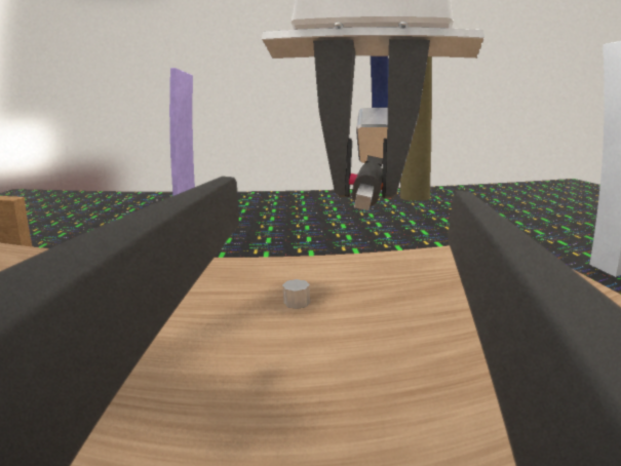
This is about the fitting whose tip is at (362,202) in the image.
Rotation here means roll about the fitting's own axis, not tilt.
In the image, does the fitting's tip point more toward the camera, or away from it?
Toward
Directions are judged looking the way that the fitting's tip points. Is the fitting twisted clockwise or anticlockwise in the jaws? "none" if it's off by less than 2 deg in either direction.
Anticlockwise
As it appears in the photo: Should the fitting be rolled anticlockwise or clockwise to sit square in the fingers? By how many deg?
Anticlockwise, 11 deg
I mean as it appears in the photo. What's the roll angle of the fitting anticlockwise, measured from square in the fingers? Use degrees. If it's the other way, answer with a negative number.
-11
